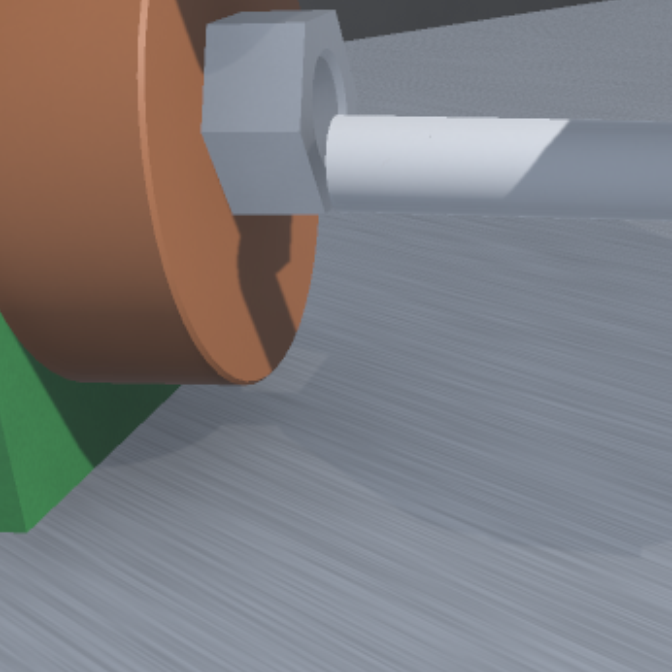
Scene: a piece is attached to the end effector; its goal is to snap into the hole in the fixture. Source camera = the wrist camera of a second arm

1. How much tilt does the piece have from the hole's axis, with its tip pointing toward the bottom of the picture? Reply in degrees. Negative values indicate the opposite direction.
-2

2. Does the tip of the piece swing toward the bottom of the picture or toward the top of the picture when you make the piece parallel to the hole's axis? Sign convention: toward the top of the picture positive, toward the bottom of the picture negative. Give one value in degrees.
-2

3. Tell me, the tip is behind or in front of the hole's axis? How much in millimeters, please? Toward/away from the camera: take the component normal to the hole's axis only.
9.9 mm in front

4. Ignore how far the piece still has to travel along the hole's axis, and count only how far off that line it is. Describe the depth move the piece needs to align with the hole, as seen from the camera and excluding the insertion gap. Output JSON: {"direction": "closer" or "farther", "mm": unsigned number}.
{"direction": "farther", "mm": 9.9}
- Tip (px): (338, 164)
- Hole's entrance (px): (330, 111)
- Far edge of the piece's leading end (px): (350, 163)
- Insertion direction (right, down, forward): [-0.99, -0.04, 0.15]
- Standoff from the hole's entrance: 3.7 mm
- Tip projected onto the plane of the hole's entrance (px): (311, 164)
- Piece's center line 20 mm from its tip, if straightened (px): (488, 163)
